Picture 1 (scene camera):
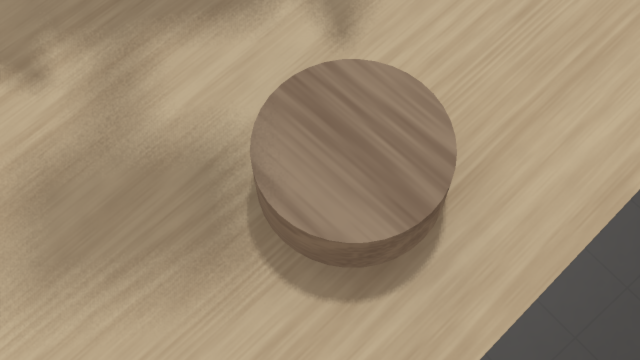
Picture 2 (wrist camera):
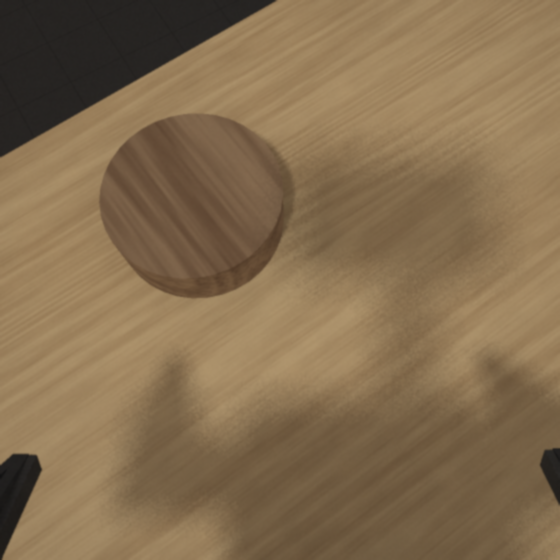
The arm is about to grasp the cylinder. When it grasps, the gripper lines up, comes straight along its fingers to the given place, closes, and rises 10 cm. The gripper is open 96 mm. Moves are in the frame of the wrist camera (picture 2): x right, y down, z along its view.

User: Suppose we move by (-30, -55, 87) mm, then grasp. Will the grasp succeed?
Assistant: Yes
